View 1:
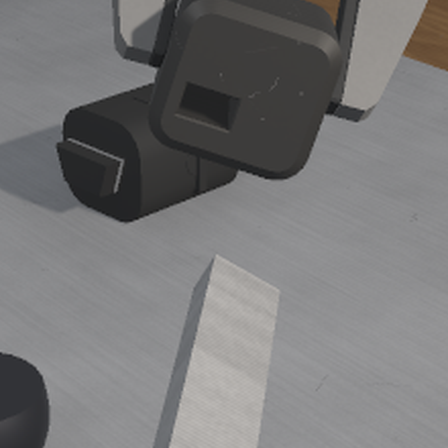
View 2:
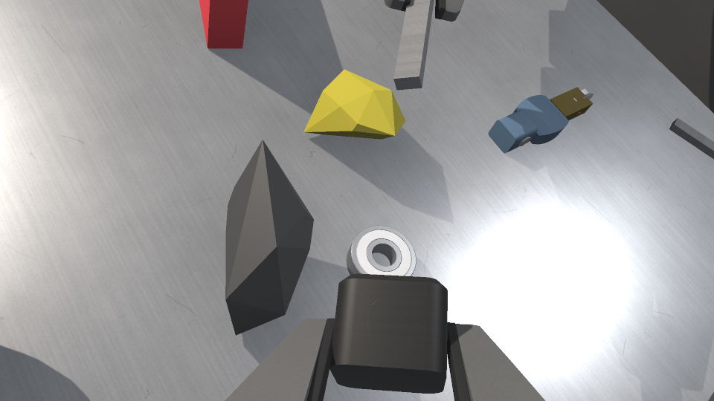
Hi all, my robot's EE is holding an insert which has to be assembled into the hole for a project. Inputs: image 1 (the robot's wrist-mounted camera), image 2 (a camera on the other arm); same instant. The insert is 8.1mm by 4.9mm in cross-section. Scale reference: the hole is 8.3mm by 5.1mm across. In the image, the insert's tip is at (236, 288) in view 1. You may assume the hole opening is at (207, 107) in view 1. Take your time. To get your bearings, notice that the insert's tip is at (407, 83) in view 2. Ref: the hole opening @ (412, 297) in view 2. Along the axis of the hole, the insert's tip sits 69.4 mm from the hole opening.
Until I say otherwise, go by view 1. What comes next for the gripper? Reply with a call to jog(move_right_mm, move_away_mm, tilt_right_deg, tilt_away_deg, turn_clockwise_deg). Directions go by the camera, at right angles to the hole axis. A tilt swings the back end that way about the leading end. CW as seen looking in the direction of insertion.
jog(-4.2, -0.9, 5, -5, -11)
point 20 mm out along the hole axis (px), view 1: (205, 146)
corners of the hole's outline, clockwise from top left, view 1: (186, 83), (239, 100), (228, 131), (176, 114)
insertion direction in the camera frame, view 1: [0.08, -0.28, 0.96]
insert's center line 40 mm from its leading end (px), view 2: (420, 4)
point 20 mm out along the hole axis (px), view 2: (415, 226)
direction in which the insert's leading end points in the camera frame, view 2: [-0.16, 0.81, -0.56]
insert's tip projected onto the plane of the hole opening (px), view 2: (395, 295)
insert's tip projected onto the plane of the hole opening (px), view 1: (235, 113)
